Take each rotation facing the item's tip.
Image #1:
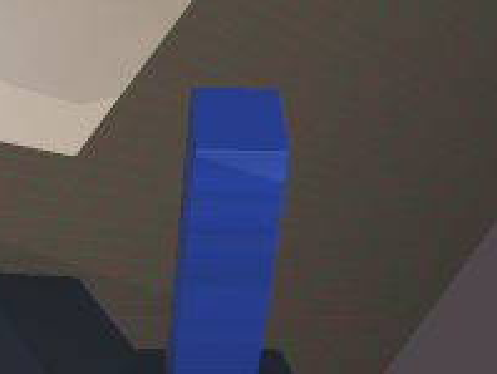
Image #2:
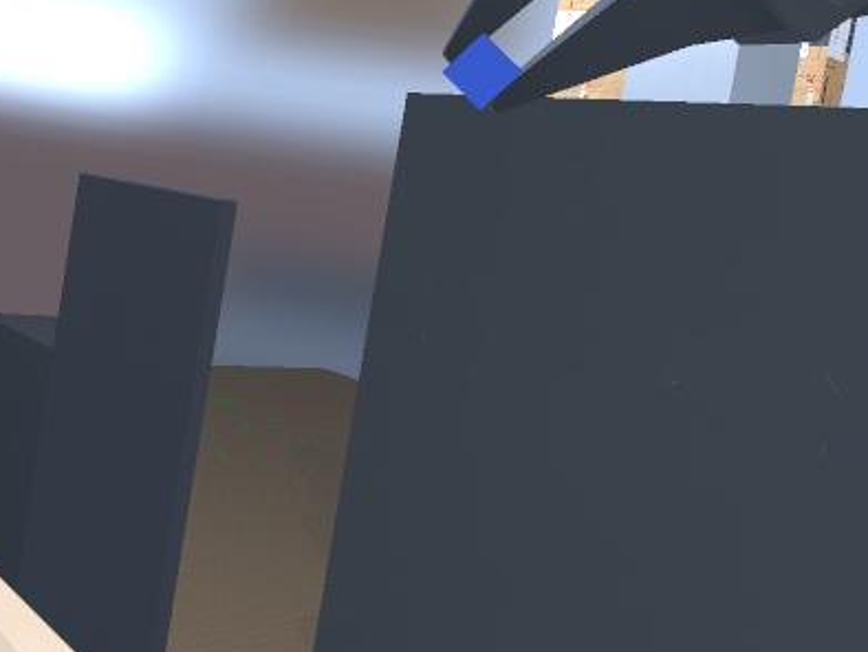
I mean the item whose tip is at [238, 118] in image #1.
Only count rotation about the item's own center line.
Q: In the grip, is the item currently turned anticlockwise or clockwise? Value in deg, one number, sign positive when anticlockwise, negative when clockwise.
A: +4
